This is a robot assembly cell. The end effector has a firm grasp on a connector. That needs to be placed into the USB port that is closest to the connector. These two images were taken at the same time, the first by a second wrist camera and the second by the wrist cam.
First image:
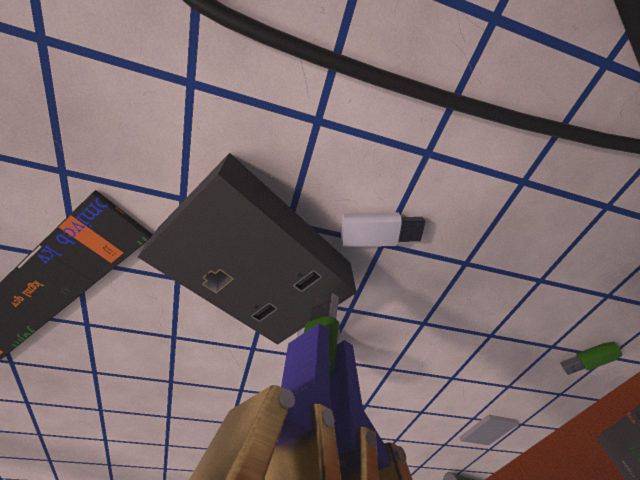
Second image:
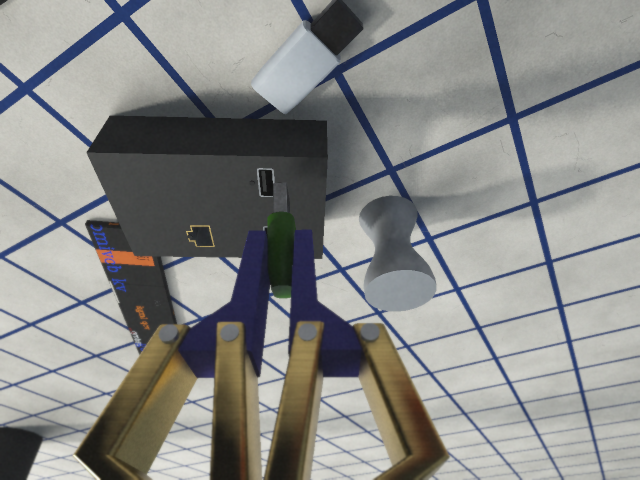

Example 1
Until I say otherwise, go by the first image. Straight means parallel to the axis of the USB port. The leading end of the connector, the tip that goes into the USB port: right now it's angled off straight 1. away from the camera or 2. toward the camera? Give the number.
2
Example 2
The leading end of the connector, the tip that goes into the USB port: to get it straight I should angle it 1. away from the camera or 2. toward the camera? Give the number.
1
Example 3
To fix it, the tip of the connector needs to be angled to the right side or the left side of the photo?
It needs to be angled to the left side.
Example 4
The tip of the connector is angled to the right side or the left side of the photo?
It is angled to the right side.
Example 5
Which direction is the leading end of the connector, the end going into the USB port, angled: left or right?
right
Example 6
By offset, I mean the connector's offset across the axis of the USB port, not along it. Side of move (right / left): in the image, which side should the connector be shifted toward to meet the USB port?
Left
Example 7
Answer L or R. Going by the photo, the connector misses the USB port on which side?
R
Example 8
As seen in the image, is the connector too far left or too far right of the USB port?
Too far right
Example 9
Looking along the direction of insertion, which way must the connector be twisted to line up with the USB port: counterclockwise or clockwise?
clockwise
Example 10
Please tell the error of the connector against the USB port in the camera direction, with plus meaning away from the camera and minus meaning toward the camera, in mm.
+1.8 mm
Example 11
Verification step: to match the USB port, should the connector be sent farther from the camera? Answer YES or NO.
NO
